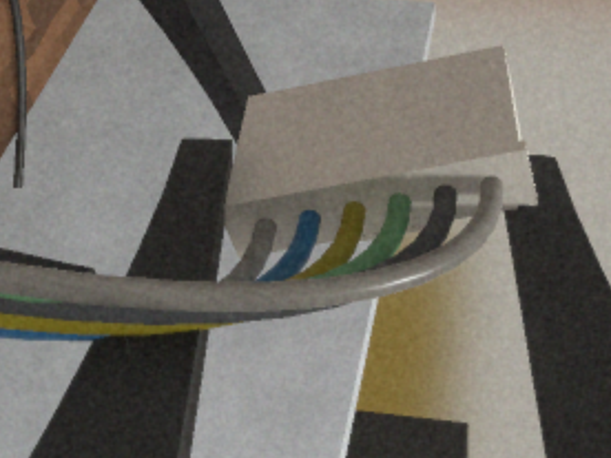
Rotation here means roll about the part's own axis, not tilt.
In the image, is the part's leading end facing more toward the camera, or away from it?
away
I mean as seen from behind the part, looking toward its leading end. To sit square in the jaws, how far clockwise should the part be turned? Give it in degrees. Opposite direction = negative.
18.4
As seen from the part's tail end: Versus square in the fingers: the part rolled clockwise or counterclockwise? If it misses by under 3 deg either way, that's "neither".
counterclockwise
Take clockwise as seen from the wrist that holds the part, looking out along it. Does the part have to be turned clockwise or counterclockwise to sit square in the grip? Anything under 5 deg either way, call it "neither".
clockwise
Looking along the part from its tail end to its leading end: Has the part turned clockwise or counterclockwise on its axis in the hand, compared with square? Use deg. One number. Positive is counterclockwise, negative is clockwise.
18.4
